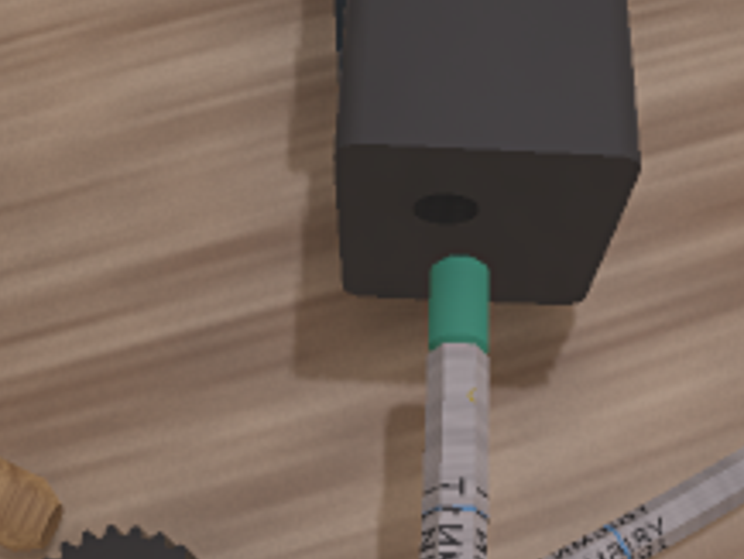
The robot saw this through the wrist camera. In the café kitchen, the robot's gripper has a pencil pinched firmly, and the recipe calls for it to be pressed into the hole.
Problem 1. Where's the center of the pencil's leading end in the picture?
(459, 266)
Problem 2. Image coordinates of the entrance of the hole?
(445, 209)
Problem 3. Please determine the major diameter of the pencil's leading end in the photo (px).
42
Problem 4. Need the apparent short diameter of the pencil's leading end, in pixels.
22
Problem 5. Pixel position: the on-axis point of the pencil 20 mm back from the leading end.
(457, 412)
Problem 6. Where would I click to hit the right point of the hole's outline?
(479, 210)
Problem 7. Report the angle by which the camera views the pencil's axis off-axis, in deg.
58.2
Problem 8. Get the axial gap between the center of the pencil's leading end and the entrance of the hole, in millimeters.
8
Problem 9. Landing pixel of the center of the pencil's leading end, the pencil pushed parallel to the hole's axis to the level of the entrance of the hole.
(460, 212)
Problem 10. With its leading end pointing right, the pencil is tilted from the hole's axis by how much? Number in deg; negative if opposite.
-0.3
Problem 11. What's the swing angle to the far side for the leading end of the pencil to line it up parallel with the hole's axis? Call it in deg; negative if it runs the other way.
-7.7
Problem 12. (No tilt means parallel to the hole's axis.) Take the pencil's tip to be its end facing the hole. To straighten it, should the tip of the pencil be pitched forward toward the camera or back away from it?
The tip should be pitched forward toward the camera.
